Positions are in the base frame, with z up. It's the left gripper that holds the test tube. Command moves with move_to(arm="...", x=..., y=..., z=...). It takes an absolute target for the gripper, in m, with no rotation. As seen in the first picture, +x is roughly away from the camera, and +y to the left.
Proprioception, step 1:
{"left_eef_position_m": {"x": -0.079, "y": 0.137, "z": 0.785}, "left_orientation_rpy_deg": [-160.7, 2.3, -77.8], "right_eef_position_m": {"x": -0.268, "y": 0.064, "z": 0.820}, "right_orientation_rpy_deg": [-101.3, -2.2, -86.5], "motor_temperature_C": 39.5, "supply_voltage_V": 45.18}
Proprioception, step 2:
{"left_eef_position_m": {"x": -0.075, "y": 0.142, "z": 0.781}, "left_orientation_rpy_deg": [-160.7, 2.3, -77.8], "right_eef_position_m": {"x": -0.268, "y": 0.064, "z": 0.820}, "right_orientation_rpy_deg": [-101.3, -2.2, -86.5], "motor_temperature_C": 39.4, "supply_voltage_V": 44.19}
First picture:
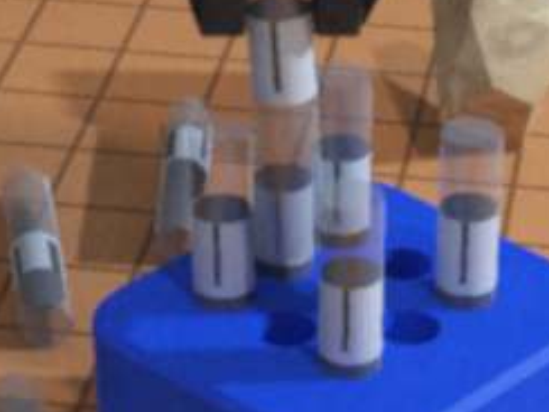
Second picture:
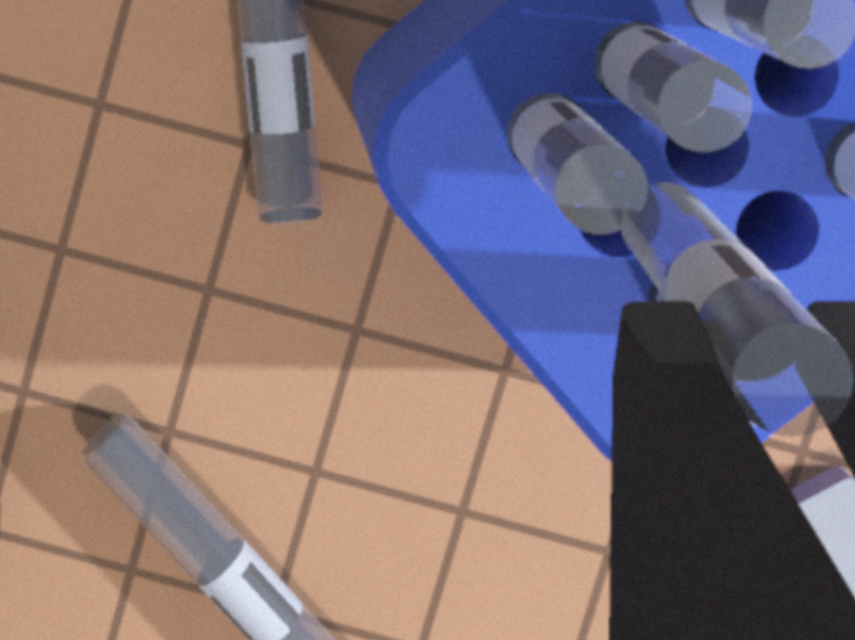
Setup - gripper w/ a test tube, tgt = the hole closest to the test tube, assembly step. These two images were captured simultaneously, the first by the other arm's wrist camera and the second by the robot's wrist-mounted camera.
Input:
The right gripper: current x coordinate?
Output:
-0.268
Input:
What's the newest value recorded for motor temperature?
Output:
39.4 C
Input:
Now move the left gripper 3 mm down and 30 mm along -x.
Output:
move_to(arm="left", x=-0.105, y=0.142, z=0.778)
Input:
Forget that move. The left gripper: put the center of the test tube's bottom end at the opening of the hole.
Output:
move_to(arm="left", x=-0.078, y=0.143, z=0.769)
